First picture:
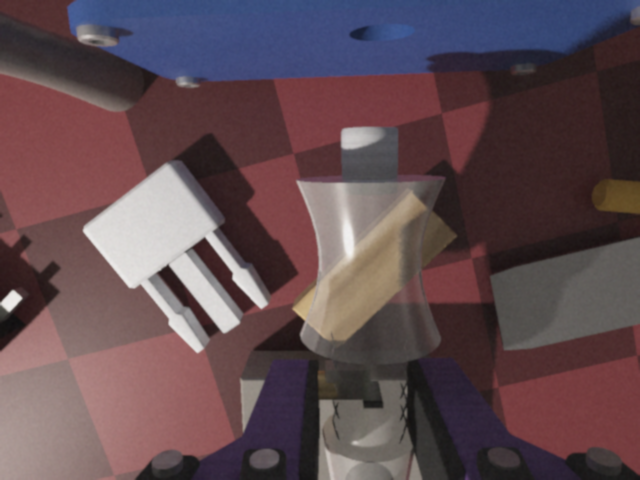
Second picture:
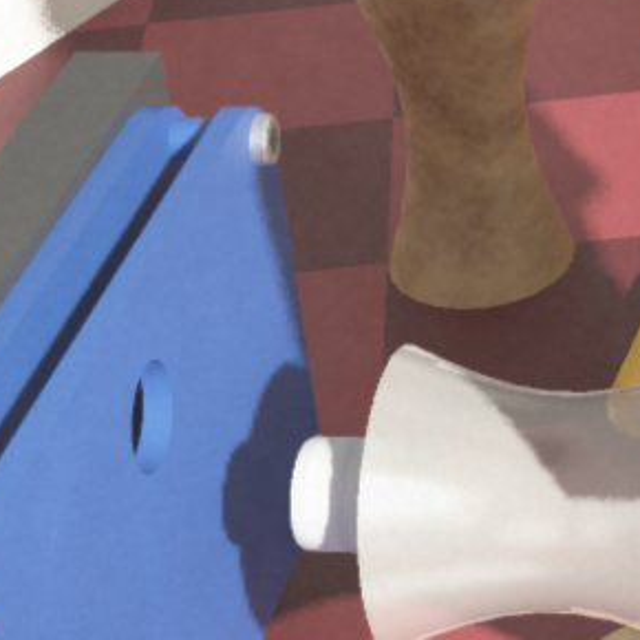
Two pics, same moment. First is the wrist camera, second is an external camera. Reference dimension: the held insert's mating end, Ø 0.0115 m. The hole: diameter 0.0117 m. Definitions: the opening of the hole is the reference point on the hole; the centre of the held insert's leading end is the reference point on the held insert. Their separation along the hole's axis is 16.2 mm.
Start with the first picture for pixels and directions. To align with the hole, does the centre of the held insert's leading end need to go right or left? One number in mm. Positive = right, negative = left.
2.5

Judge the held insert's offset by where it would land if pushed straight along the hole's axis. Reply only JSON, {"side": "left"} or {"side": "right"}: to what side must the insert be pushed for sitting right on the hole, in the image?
{"side": "right"}

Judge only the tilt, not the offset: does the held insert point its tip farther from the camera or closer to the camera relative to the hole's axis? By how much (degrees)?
0°

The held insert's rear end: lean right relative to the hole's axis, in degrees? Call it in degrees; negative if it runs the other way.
-1

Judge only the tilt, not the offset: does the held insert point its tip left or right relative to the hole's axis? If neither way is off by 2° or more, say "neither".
neither

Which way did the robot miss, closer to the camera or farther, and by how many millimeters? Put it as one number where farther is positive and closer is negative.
+7.6 mm

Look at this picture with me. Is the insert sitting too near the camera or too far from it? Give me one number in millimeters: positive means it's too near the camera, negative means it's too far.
-7.6 mm
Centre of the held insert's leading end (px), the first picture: (369, 128)
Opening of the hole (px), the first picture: (381, 33)
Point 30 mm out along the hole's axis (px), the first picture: (382, 199)
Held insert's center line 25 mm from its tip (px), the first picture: (369, 248)
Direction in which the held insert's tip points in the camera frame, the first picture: [-0.02, -0.98, -0.19]
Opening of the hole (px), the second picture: (152, 417)
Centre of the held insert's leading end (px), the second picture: (308, 492)
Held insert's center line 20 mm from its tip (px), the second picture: (495, 499)
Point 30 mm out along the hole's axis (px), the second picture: (432, 423)
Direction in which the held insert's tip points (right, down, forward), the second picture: [-0.99, 0.01, 0.16]
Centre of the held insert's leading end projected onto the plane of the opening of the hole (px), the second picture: (158, 489)
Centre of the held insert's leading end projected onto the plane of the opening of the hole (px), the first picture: (368, 43)
